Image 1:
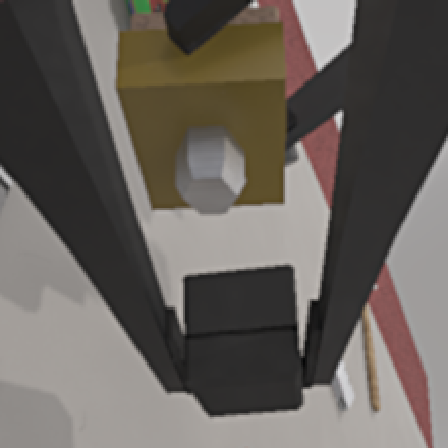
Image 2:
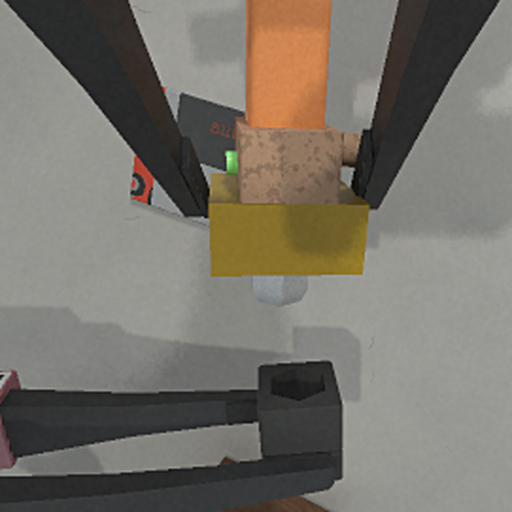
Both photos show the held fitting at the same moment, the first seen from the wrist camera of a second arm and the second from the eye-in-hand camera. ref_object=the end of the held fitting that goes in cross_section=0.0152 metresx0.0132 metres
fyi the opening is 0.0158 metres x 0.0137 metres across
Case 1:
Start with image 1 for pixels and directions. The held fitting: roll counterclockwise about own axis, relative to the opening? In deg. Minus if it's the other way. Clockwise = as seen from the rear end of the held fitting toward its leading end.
+4
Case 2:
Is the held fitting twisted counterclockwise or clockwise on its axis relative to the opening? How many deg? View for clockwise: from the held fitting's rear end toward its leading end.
counterclockwise, 4 degrees
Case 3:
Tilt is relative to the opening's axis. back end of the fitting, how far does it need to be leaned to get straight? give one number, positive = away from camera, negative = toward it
-4°
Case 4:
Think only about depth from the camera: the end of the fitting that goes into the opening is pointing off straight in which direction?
Toward the camera
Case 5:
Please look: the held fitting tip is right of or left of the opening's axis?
left
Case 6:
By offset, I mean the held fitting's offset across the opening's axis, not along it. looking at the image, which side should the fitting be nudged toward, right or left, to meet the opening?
right
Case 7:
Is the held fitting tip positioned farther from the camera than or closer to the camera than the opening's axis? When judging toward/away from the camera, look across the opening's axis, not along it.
closer
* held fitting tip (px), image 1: (210, 197)
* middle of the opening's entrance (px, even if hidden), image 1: (244, 295)
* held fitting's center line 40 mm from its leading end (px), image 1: (209, 59)
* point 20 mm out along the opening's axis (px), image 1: (240, 213)
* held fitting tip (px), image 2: (278, 296)
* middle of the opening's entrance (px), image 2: (297, 383)
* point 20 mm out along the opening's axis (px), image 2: (294, 313)
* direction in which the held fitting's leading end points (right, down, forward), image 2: [-0.04, 0.91, 0.41]
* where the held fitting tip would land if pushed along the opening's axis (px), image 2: (283, 372)
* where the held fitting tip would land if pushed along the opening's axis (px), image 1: (213, 289)
